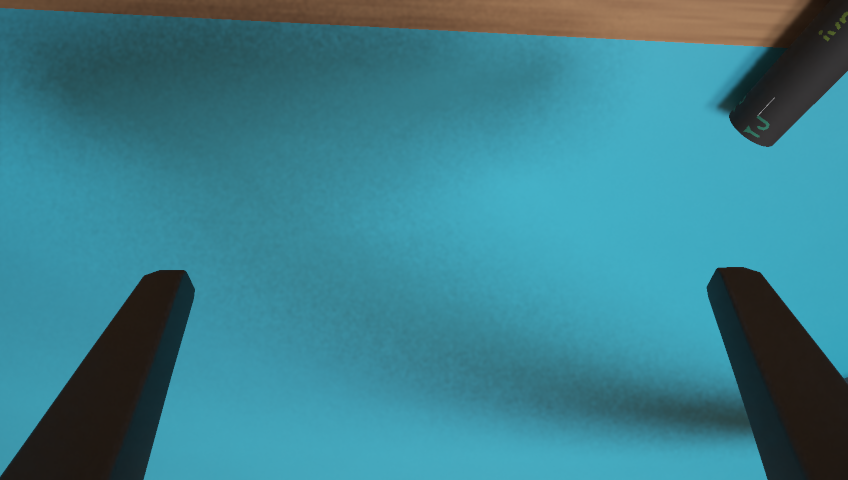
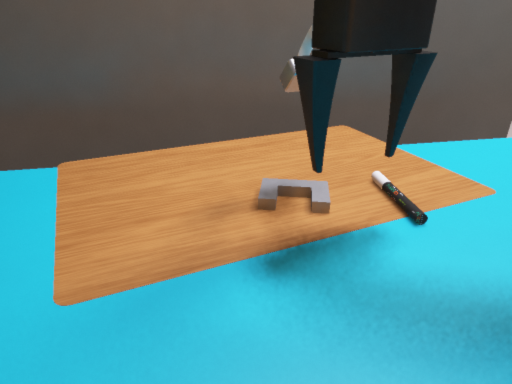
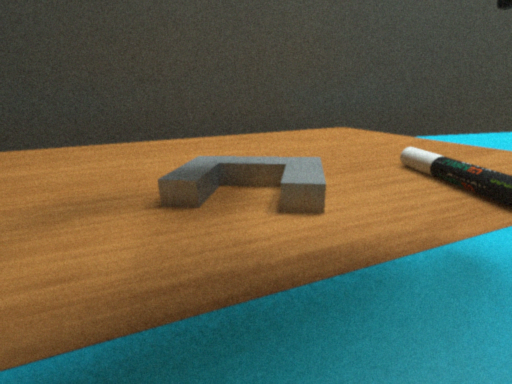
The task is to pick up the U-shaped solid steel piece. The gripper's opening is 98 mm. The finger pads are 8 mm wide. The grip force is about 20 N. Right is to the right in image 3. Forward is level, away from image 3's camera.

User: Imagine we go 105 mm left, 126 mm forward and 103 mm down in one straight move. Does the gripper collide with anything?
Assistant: Yes
